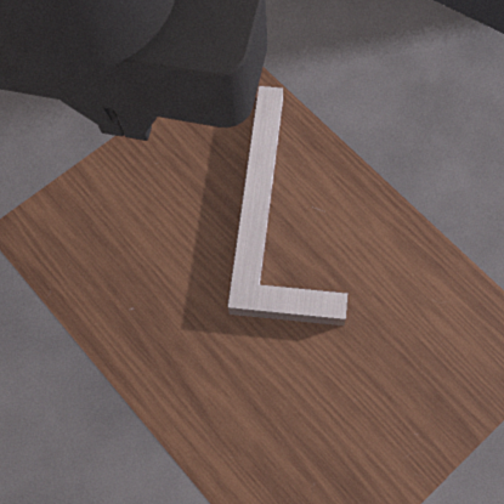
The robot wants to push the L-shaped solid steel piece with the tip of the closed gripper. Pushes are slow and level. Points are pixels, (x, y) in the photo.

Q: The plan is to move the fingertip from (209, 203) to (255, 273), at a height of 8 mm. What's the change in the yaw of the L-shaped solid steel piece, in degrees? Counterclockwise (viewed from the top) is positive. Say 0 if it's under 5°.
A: 12
